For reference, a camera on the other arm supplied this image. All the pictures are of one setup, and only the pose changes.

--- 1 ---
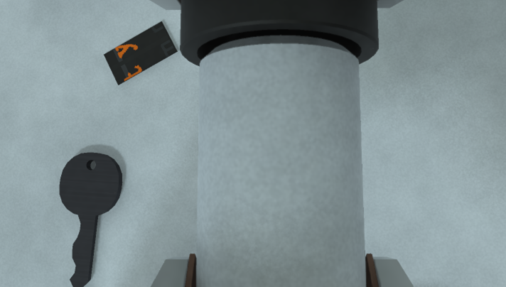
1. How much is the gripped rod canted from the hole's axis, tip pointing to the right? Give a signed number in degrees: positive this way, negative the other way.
0
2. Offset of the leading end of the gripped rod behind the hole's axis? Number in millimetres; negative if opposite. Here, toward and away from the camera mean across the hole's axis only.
0.0
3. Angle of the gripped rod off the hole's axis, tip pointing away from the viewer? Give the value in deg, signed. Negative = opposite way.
0
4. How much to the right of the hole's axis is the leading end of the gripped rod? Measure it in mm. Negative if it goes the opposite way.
0.0
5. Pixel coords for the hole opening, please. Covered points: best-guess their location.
(278, 56)
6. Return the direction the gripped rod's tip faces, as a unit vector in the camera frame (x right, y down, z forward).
[0.00, -0.99, 0.12]

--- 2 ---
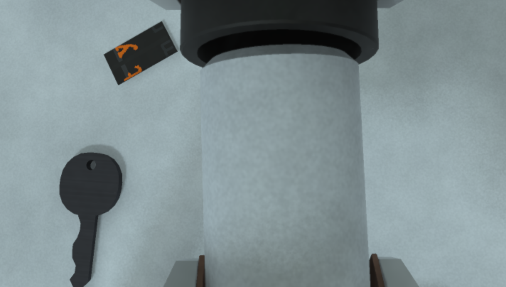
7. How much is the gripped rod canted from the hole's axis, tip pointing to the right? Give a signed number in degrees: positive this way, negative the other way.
-2
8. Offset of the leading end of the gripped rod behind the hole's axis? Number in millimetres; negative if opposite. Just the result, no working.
0.0
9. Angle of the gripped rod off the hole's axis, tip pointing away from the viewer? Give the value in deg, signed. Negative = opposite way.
-3
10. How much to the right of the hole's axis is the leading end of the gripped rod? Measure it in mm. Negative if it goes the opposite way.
-0.1
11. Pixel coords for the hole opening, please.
(278, 56)
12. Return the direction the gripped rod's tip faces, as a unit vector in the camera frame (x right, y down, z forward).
[-0.04, -1.00, 0.07]

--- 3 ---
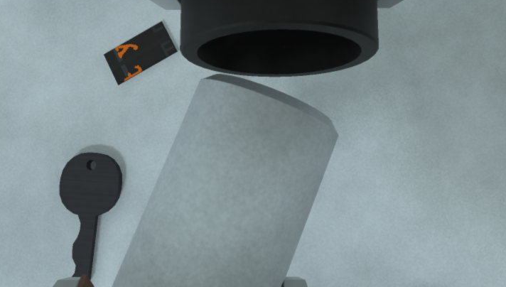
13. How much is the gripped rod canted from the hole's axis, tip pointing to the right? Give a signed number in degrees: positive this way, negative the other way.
22
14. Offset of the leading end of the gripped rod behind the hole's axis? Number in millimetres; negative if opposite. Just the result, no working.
6.0
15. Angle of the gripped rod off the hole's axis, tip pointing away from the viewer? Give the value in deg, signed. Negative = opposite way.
1
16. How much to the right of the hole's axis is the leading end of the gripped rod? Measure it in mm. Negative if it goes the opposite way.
-1.4
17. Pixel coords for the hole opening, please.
(278, 56)
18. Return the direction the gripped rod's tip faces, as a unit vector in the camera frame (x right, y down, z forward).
[0.37, -0.92, 0.12]

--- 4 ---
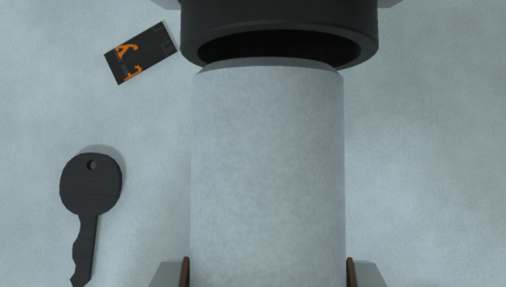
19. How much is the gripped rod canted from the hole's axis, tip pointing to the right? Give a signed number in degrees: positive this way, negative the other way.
0
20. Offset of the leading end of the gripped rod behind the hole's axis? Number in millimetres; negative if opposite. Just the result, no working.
4.3
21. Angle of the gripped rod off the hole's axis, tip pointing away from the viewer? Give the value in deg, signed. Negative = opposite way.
-3
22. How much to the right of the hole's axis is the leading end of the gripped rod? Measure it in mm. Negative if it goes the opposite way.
-2.2
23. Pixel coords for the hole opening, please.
(278, 56)
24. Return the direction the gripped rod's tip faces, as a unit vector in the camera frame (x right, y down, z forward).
[0.00, -1.00, 0.08]

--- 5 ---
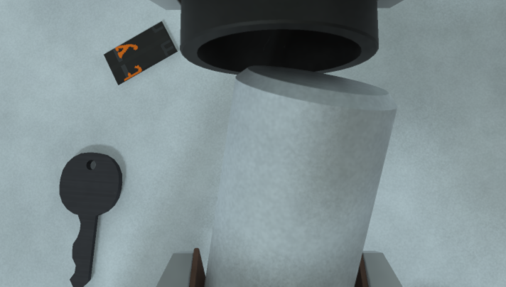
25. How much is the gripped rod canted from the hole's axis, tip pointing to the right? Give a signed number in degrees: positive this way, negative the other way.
11
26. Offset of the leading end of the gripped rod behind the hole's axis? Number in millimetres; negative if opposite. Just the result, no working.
-1.7
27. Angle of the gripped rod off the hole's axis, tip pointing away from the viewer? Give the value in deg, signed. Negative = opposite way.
-19
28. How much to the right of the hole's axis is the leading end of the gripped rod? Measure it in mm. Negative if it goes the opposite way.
7.3
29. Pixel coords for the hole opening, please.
(278, 56)
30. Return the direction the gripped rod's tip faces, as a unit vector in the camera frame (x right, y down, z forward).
[0.16, -0.96, -0.22]

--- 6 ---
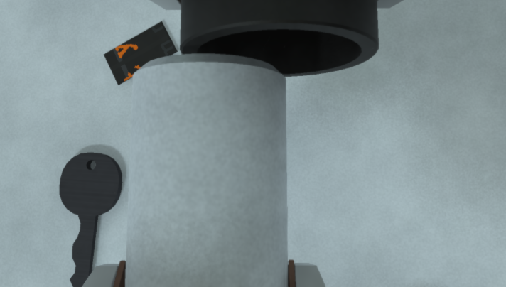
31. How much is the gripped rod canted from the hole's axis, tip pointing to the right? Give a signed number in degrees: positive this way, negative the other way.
0
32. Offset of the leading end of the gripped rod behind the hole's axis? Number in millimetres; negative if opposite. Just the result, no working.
4.4
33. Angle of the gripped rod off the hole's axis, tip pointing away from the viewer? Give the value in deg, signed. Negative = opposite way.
0
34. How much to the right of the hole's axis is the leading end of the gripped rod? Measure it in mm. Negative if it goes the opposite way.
-13.4
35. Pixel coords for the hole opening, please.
(278, 56)
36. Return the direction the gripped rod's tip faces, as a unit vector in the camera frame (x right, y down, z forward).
[0.00, -0.99, 0.12]

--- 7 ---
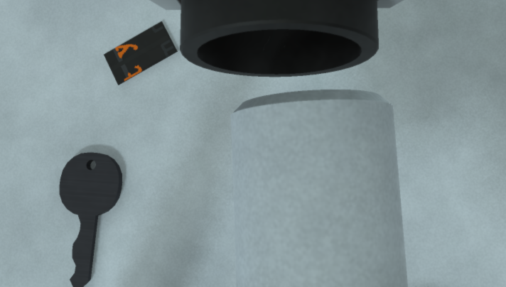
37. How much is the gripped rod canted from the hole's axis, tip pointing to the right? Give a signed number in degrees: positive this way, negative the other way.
-2
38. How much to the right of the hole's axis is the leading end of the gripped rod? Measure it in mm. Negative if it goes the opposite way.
5.9
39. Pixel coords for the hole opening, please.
(278, 56)
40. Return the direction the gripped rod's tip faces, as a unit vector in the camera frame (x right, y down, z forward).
[-0.04, -0.99, 0.12]

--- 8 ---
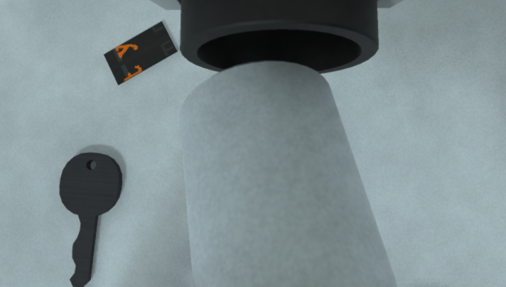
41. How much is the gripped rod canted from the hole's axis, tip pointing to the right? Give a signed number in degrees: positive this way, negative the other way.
-10
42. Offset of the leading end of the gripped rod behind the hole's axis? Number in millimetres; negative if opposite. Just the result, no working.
3.8
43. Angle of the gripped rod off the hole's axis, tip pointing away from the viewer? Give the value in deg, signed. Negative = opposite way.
26
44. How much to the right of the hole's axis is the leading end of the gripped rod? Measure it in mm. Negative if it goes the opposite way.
-4.7
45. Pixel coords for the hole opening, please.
(278, 56)
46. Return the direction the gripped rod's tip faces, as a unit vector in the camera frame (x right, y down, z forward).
[-0.18, -0.82, 0.54]
